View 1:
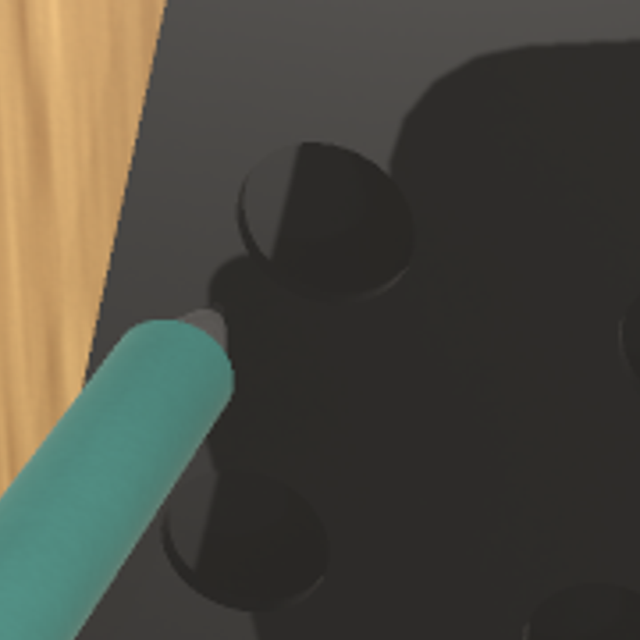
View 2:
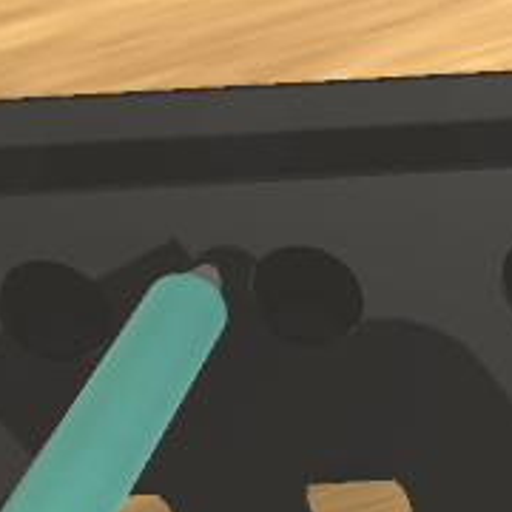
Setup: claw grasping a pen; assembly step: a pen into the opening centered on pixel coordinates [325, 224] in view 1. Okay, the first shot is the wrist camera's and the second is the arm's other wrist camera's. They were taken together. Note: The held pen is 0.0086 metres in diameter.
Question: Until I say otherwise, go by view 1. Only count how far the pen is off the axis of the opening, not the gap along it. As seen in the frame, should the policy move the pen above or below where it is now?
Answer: Above

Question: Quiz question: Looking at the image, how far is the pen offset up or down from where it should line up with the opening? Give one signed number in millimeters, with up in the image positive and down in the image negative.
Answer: -6.1 mm

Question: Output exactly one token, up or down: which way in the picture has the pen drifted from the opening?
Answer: down

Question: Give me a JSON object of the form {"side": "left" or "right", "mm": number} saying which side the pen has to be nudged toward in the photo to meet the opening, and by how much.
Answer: {"side": "right", "mm": 8.8}

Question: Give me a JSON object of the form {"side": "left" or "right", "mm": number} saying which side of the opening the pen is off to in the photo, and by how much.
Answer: {"side": "left", "mm": 8.8}

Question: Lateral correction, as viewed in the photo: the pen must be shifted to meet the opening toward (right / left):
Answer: Right
